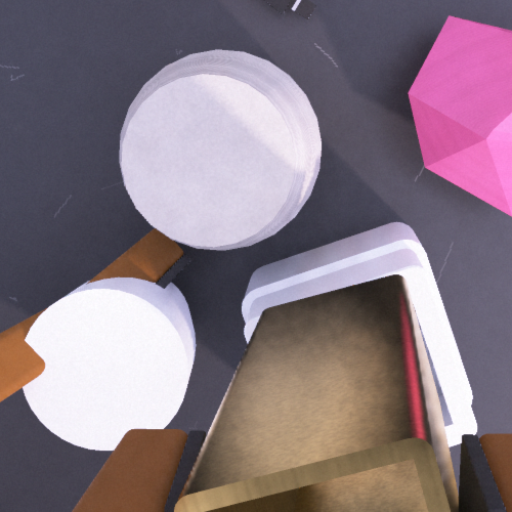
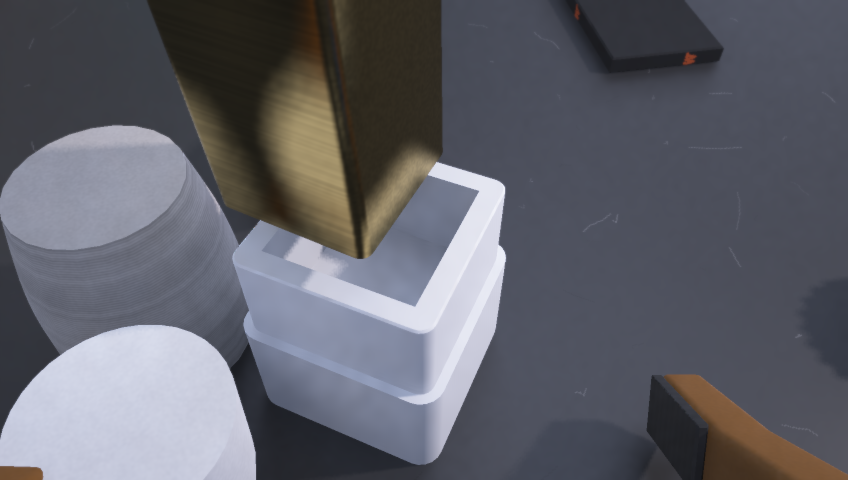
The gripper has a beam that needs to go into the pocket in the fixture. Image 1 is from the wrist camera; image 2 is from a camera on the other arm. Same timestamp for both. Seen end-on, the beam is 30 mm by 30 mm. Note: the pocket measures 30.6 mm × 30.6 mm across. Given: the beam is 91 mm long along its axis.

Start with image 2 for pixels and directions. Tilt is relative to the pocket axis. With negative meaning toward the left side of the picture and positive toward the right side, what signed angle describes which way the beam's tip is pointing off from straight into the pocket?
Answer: +2°

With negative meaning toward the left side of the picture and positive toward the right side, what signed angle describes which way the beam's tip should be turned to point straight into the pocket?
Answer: -2°

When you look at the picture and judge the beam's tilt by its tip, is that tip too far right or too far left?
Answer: The tip is too far right.

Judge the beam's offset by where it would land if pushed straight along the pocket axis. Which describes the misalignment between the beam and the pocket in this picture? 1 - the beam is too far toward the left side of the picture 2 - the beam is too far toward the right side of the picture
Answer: 1

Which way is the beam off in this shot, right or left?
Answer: It's off to the left.

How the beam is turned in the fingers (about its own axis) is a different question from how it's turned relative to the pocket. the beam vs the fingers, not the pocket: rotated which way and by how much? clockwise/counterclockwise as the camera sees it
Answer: counterclockwise, 17°

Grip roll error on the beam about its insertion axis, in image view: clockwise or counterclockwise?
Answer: counterclockwise

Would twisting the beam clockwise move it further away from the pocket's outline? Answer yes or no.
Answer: Yes

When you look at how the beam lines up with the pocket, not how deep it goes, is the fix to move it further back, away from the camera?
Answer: No

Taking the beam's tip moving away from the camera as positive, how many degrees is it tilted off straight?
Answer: 2°

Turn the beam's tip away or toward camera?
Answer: toward
